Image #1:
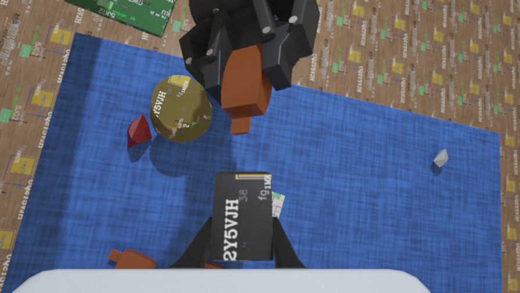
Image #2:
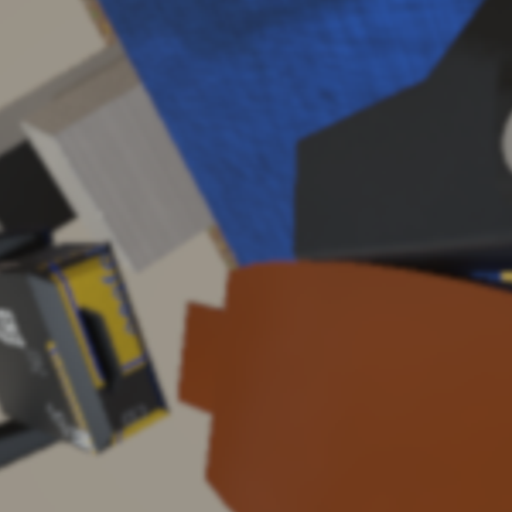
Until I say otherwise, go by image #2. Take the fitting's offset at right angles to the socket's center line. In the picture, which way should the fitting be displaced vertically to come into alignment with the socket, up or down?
Down

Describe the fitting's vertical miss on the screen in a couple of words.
Too far up

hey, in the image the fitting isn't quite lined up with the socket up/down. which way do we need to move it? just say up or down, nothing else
down

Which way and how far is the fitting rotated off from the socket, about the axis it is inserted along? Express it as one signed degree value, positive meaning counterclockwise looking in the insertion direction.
-24°

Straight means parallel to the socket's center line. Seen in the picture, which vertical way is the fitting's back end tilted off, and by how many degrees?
Down, 5°

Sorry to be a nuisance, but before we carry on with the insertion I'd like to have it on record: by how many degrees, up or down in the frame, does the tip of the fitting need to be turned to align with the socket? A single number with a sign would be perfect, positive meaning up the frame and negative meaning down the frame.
-5°

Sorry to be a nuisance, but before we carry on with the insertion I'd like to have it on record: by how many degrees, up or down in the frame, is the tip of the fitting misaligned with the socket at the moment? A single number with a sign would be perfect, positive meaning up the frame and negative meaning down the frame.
+5°

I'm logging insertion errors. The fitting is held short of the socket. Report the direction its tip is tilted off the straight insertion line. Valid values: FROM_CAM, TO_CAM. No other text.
TO_CAM

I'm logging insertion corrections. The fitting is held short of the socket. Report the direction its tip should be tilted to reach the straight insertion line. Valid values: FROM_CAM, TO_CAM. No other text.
FROM_CAM

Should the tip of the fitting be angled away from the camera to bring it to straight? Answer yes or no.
yes
